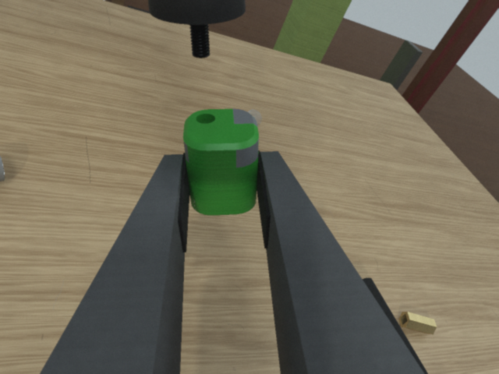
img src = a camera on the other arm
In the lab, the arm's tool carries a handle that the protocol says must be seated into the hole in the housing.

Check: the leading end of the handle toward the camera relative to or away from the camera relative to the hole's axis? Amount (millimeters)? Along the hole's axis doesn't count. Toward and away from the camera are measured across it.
0.0 mm
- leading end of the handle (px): [201, 54]
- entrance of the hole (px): [205, 118]
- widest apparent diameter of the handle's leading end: 18 px
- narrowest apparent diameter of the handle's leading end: 7 px
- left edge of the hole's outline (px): [195, 119]
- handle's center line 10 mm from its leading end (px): [198, 22]
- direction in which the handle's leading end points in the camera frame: [-0.02, 0.74, 0.67]
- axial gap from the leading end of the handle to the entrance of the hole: 23.4 mm
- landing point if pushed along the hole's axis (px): [205, 118]
